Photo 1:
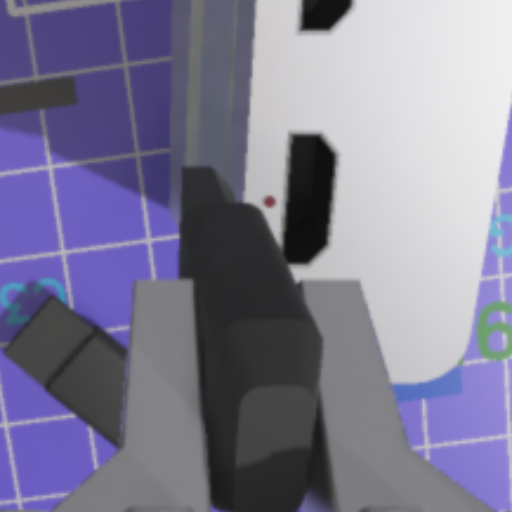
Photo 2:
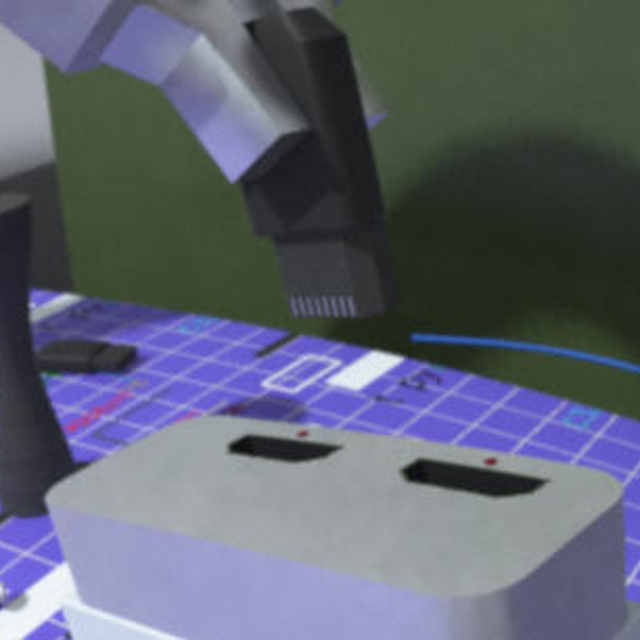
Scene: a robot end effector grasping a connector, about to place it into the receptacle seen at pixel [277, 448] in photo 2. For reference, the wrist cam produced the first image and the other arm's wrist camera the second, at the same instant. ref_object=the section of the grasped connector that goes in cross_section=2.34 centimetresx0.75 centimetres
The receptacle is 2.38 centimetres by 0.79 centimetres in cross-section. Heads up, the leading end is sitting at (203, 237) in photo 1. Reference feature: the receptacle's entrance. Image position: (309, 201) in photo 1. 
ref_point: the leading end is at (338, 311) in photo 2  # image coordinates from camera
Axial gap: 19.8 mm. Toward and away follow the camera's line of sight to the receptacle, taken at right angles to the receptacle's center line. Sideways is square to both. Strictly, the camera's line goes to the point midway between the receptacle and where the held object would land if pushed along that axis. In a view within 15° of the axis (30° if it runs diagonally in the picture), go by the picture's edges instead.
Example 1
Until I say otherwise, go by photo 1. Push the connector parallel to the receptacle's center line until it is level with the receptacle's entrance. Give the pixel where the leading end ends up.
(192, 192)
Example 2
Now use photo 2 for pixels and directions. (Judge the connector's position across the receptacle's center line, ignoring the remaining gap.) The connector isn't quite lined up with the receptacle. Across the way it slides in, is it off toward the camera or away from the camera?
away
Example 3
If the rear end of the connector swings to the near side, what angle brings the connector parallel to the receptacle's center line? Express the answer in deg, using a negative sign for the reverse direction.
-1
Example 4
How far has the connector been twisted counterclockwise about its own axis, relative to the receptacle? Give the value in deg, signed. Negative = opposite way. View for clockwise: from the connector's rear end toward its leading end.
0
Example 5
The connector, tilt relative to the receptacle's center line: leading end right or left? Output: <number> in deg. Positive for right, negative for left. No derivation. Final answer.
2
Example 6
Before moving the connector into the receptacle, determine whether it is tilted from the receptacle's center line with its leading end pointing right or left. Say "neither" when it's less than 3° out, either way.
neither
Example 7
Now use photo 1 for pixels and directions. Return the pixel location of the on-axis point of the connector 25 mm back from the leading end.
(228, 314)
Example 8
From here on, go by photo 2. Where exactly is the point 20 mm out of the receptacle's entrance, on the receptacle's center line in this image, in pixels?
(253, 343)
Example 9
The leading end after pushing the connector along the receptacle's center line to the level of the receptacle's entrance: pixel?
(357, 410)
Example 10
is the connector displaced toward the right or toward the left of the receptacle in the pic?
toward the right
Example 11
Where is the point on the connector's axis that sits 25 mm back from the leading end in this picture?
(308, 181)
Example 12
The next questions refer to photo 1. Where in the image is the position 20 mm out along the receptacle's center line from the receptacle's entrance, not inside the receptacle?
(333, 247)
